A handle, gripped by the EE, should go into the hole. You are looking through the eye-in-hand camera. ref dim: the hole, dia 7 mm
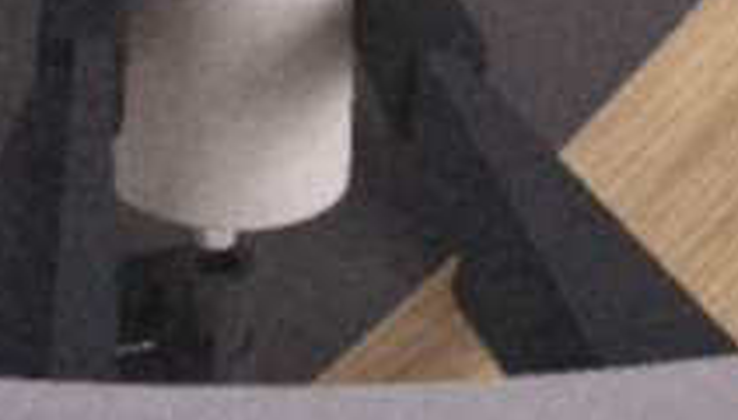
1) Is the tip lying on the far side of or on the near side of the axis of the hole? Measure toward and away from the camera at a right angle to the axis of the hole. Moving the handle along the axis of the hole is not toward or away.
near side

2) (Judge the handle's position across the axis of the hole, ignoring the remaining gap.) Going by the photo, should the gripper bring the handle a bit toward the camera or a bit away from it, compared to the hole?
A bit away from the camera, 3 mm.

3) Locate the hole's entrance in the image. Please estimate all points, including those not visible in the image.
[213, 261]

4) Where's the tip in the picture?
[213, 237]

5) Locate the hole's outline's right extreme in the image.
[238, 263]

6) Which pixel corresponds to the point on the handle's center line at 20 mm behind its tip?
[227, 110]

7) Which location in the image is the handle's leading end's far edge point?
[214, 226]

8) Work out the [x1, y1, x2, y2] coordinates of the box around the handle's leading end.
[192, 226, 234, 249]

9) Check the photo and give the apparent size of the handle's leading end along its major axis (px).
42

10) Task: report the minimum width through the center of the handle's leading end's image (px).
23

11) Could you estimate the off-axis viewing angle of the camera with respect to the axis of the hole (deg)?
56

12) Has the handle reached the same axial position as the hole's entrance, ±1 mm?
no

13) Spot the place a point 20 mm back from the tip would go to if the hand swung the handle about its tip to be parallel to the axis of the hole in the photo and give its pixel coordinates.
[225, 110]

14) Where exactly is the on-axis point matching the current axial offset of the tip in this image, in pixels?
[216, 227]

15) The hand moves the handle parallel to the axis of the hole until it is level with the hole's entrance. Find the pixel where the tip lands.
[209, 271]
